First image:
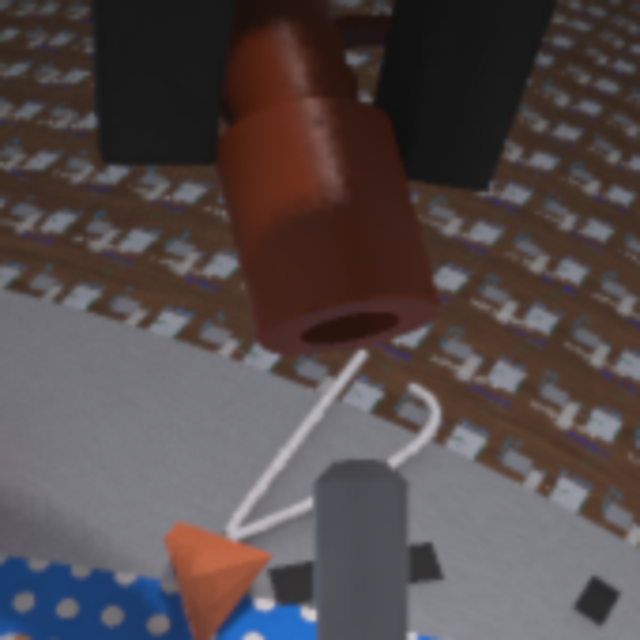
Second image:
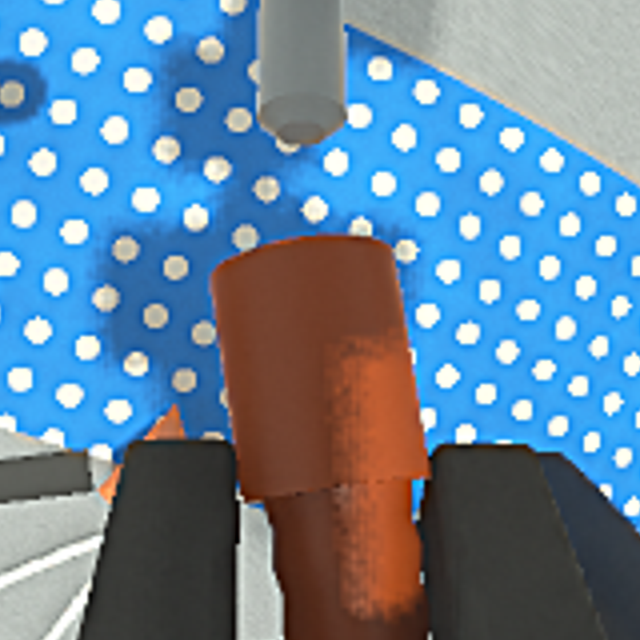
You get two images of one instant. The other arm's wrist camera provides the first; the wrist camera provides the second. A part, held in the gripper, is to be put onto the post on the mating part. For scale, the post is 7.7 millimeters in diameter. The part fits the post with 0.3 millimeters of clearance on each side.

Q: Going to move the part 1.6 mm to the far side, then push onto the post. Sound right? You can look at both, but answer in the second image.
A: Not yet. That move goes the wrong way. Tilt the part's rear end 9° left and 8° to the near side, pivoting on its leading end. Move the part 1.6 mm to the near side. Then guide it straight on.
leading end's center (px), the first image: (350, 328)
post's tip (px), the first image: (360, 461)
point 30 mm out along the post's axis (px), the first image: (351, 128)
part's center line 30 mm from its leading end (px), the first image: (273, 47)
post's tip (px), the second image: (301, 134)
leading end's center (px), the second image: (301, 263)
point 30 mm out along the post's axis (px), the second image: (301, 479)
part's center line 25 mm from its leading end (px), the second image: (348, 567)
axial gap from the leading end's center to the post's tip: 11.6 mm
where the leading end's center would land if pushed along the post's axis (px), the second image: (301, 143)
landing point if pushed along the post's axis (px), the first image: (353, 462)
